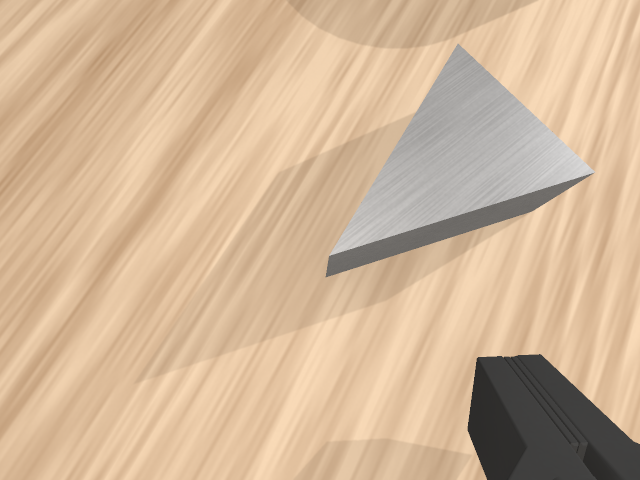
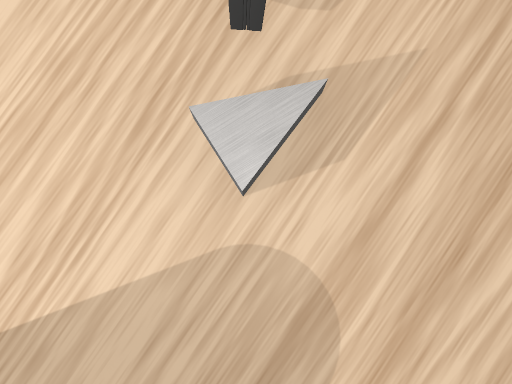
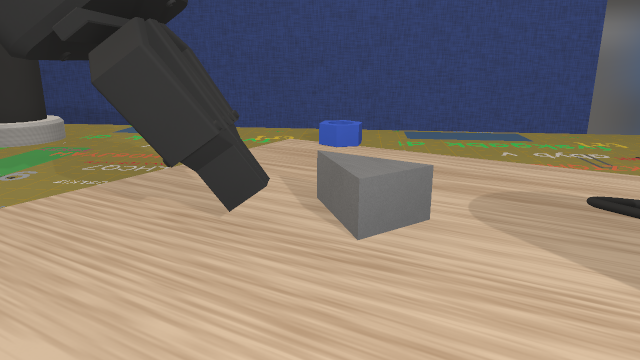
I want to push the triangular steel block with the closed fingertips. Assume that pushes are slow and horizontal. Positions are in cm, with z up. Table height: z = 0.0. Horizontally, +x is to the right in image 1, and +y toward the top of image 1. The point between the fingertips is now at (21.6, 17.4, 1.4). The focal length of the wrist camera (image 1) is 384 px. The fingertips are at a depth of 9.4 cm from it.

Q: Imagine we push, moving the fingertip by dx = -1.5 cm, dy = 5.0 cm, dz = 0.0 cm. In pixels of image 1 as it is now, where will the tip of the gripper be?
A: (427, 202)

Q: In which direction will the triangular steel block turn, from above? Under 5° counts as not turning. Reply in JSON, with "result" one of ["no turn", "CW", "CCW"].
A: {"result": "CW"}
